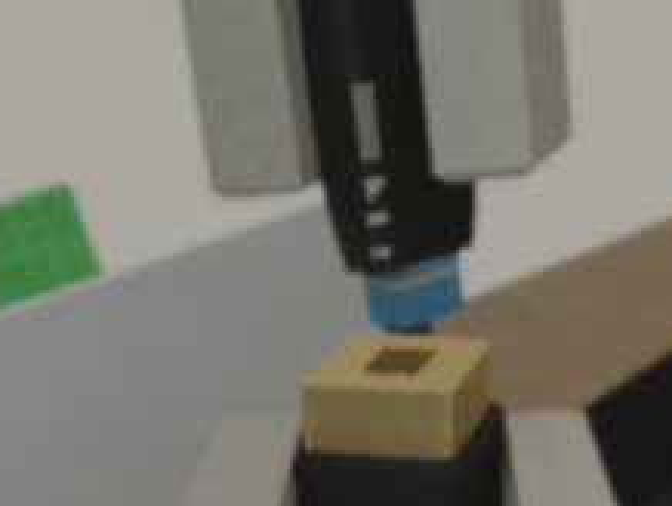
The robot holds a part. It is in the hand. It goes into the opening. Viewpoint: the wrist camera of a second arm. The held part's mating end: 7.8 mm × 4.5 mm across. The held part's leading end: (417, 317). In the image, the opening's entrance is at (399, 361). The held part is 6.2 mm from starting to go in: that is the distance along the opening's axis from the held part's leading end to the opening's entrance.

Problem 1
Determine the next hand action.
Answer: Swing the part's back end 4.9° right and 2.5° closer to the camera, pivoting on its tip. Twist it 29.0° counterclockwise, as seen from its back end. Move the part 1.8 mm left and 6.9 mm farther from the camera. Then push it straight in.
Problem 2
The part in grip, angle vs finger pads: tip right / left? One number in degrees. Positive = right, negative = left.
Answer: 0.0
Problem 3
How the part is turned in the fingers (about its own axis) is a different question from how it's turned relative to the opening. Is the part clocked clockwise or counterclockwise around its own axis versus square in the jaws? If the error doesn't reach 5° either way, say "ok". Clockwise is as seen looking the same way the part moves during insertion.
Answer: Clockwise
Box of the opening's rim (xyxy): [359, 347, 438, 376]
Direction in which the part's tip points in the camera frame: [0.10, 0.93, 0.34]
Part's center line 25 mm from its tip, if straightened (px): (409, 29)
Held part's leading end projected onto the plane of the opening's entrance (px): (419, 382)
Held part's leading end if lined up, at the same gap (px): (397, 299)
